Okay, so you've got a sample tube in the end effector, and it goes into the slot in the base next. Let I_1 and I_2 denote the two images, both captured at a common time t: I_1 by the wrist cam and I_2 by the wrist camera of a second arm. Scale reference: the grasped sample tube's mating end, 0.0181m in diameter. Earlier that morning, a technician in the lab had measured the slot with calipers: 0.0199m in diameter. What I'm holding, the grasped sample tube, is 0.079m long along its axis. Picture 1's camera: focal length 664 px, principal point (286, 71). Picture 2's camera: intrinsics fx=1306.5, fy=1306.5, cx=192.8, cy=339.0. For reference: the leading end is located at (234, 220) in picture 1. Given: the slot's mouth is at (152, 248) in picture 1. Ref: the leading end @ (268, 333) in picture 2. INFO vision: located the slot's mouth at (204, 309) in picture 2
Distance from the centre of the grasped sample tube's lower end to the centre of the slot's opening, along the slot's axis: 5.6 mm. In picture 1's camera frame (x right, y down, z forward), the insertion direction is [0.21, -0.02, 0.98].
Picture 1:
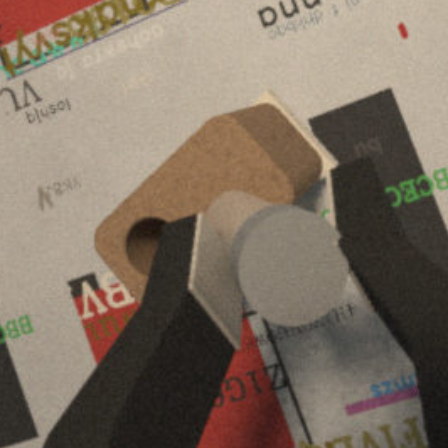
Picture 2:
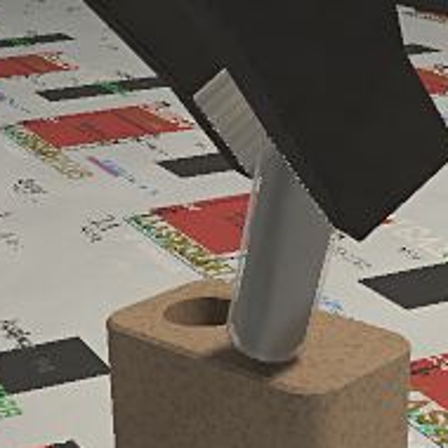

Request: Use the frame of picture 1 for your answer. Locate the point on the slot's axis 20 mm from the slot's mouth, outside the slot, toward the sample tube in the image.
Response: (124, 267)
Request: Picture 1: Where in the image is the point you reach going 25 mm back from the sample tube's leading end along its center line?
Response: (248, 230)
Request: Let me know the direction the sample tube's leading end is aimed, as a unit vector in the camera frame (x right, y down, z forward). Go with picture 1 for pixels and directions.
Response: [-0.22, 0.10, 0.97]
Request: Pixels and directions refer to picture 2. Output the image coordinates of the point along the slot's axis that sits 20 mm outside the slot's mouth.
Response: (201, 228)
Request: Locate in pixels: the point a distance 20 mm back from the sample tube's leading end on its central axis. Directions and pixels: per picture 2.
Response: (283, 266)
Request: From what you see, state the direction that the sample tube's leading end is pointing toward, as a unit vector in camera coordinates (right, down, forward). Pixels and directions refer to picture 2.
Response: [-0.11, 0.67, 0.73]
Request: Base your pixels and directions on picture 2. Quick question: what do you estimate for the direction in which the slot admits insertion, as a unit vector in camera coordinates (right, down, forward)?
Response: [0.04, 0.92, 0.39]
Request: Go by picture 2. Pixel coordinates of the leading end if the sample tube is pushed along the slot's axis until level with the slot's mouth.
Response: (268, 357)
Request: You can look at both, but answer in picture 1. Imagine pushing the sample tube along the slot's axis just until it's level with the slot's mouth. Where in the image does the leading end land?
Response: (239, 216)
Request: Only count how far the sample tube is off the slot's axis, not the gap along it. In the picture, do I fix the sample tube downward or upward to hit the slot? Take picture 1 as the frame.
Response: Fix it downward in the picture.
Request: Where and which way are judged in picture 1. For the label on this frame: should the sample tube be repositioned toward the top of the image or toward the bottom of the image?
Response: Bottom
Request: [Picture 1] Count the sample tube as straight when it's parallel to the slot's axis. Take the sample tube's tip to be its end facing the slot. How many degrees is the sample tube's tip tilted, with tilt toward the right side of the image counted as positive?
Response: -25°
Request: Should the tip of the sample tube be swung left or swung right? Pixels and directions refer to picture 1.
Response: It should be swung right.
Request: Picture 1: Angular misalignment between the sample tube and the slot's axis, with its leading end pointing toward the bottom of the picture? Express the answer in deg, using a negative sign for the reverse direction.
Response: 7
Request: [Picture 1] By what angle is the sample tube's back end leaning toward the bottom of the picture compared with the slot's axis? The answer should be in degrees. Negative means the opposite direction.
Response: -7
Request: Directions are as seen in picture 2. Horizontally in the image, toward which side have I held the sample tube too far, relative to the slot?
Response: The right.
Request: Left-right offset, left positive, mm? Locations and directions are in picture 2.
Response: -14.0 mm
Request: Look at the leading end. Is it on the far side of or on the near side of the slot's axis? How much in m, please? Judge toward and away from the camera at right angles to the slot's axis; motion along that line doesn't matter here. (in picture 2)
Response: 0.0287 m to the near side
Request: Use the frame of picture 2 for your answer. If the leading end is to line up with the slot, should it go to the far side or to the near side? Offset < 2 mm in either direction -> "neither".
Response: Far side
